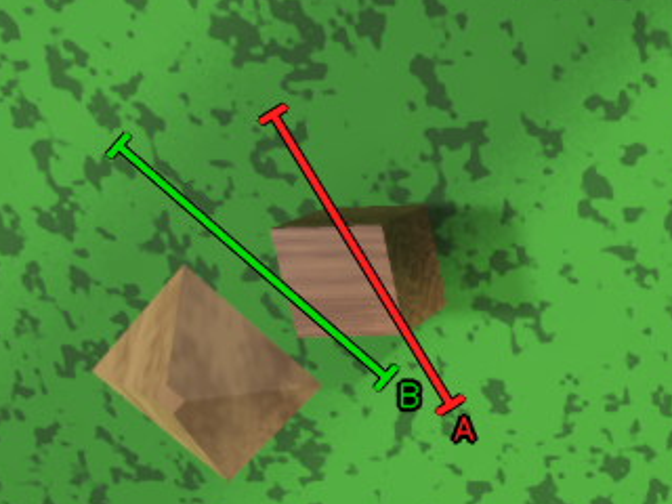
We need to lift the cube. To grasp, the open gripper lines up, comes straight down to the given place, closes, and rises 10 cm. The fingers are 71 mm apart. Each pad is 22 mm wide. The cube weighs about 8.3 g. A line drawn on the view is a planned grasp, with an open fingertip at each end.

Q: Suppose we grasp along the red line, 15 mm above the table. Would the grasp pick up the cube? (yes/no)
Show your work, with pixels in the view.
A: Open fingertips: (273, 114) and (450, 405)
Way in: clear.
The fingers overlap it by 9 mm from their tips.
Width at the pads: 30 mm
Once gripped, the pads press on it head-on.
Weight: about 8.3 g
Center of mass: (363, 269), 2 mm horizontally from the middle of where it's gripped
The pads can hold that.
Answer: yes
